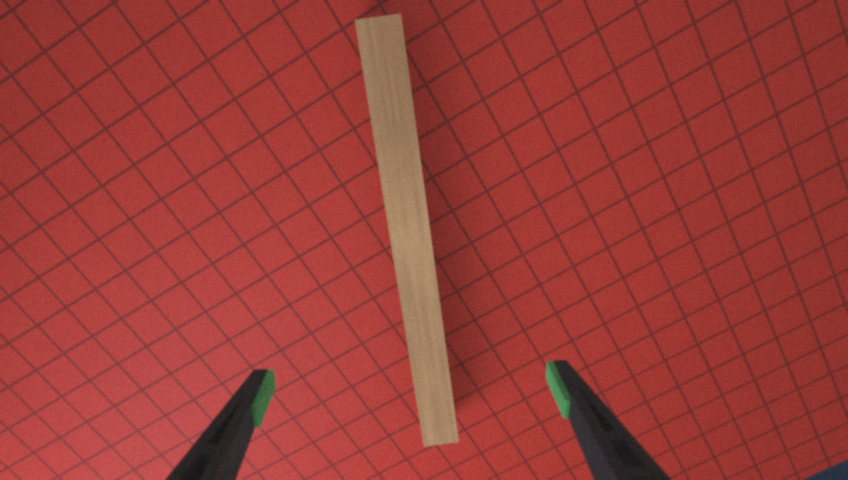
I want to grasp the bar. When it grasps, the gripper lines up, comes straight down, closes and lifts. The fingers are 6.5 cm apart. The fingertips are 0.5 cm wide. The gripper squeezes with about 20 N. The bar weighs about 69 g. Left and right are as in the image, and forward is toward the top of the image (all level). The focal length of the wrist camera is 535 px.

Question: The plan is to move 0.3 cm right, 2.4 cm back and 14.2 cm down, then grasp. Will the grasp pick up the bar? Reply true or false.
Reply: true

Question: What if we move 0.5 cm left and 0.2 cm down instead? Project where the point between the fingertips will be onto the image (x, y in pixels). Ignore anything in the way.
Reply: (391, 370)

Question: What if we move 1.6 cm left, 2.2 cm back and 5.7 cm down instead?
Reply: (363, 338)

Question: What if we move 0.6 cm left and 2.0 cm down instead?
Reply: (387, 334)

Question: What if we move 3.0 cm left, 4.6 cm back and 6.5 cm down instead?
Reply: (330, 384)

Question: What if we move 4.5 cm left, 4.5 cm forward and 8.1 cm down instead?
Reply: (281, 138)

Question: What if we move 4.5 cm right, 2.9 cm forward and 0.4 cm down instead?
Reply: (601, 252)

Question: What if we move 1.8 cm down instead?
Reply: (410, 336)
